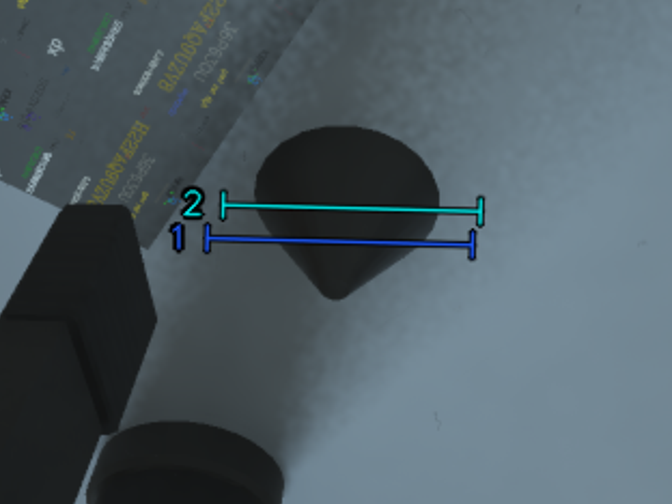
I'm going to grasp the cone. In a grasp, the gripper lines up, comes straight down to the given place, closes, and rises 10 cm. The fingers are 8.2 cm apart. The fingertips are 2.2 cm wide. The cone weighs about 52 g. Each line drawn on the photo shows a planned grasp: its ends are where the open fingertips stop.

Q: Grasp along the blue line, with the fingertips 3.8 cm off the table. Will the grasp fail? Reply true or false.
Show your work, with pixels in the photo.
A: Open fingertips: (207, 238) and (472, 245)
Way in: clear.
The fingers overlap it by 0.4 cm from their tips.
They meet a corner or a slope.
That's too steep for friction to hold.
Answer: true
